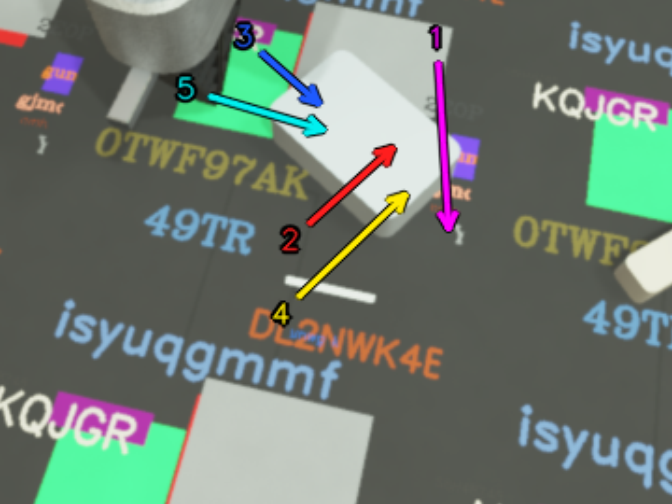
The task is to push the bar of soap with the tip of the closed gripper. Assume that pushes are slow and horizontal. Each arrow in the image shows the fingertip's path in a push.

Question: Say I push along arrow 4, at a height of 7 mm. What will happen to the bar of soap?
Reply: It slides, and turns counterclockwise by about 30° (seen from above).
